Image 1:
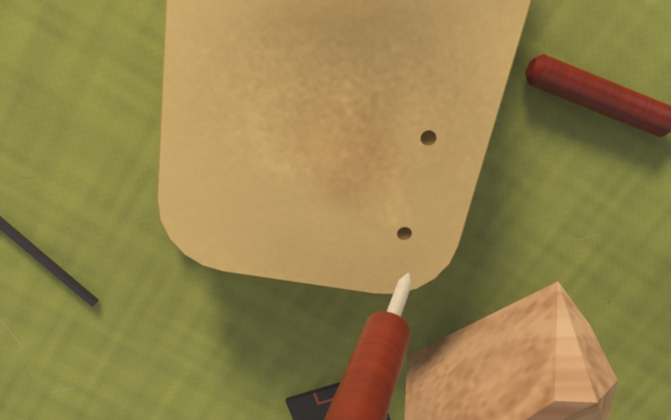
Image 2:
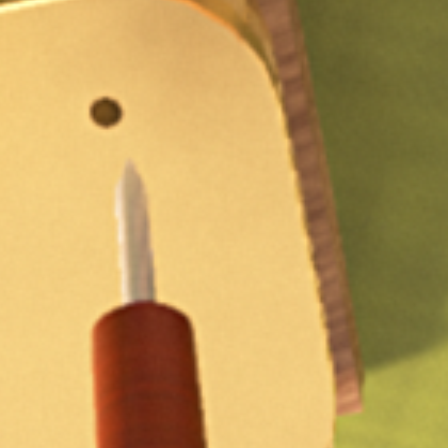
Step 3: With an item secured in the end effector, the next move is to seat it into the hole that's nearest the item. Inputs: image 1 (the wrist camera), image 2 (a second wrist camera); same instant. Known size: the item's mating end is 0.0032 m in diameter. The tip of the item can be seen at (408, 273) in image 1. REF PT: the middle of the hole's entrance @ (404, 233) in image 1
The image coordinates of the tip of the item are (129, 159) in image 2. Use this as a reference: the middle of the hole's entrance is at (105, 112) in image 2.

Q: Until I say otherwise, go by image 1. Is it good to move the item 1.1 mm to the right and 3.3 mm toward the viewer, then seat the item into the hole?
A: Not yet. Tilt the item's tail end 16° to the right and 5° away from the viewer, pivoting on its tip. Then make that move, and push it straight in.
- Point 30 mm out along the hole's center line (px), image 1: (419, 300)
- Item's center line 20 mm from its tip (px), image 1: (391, 321)
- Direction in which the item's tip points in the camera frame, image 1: [0.28, -0.40, 0.87]
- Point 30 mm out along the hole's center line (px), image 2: (84, 249)
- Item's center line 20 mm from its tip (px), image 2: (140, 306)
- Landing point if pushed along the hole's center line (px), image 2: (135, 104)
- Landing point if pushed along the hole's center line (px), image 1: (402, 245)
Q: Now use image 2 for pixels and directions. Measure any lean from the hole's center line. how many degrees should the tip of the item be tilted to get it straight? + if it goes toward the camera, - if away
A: -15°
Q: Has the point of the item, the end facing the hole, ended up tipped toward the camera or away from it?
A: Toward the camera
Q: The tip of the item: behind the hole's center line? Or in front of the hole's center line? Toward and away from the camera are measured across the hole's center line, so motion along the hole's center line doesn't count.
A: In front
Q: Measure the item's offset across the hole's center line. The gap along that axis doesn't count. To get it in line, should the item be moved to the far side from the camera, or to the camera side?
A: To the far side from the camera, 1.5 mm.
